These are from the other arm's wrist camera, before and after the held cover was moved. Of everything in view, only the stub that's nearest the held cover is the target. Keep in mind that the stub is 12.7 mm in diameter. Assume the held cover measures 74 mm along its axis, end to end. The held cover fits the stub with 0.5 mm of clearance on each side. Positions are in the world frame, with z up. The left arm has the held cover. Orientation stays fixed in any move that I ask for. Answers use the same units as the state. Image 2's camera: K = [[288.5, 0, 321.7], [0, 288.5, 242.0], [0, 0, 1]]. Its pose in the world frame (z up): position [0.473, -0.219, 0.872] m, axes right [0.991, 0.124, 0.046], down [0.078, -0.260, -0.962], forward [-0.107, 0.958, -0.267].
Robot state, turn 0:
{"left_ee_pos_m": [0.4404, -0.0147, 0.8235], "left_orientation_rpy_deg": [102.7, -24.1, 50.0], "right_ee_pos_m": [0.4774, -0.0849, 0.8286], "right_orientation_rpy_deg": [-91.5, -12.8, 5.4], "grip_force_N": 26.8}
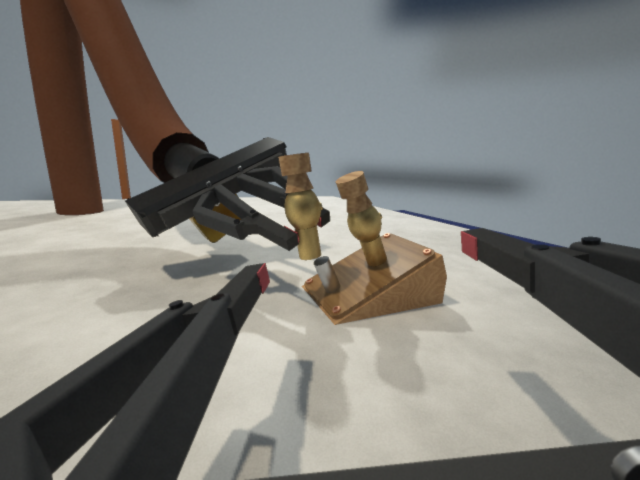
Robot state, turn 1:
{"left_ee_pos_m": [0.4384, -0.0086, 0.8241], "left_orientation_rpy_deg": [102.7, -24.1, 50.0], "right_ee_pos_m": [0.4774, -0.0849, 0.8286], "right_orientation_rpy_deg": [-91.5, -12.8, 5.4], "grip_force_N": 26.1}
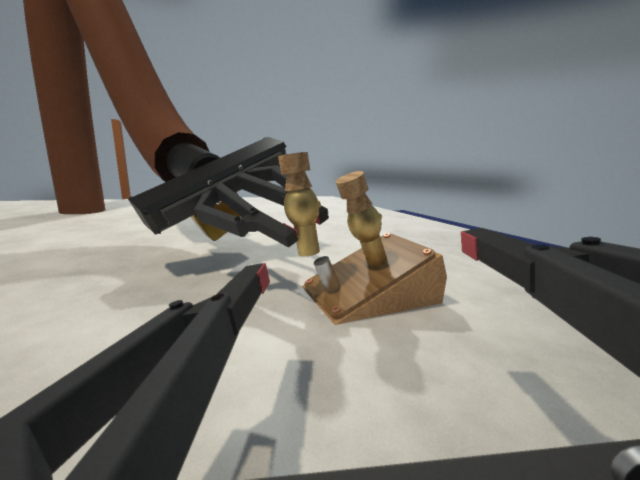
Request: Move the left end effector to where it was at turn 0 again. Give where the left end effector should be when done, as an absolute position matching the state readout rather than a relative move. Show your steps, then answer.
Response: Now at [0.4384, -0.0086, 0.8241]
Move by [0.0020, -0.0061, -0.0006]
x: 0.4384 + 0.0020 = 0.4404
y: -0.0086 - 0.0061 = -0.0147
z: 0.8241 - 0.0006 = 0.8235
Answer: [0.4404, -0.0147, 0.8235]
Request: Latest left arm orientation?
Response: [102.7, -24.1, 50.0]
